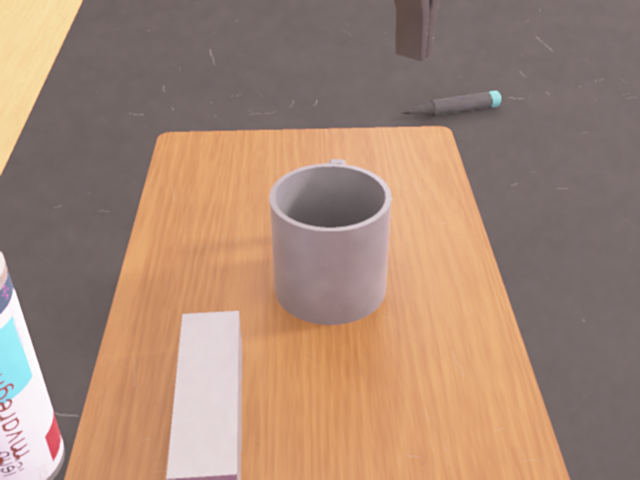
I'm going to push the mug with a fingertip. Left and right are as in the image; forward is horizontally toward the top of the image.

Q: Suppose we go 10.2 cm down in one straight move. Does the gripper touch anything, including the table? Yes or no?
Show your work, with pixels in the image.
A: Path of the gripper's tip: [413, 54] to [403, 195]
Height above the table: 16.2 cm to 6.0 cm
Nothing is in the way.
Answer: No
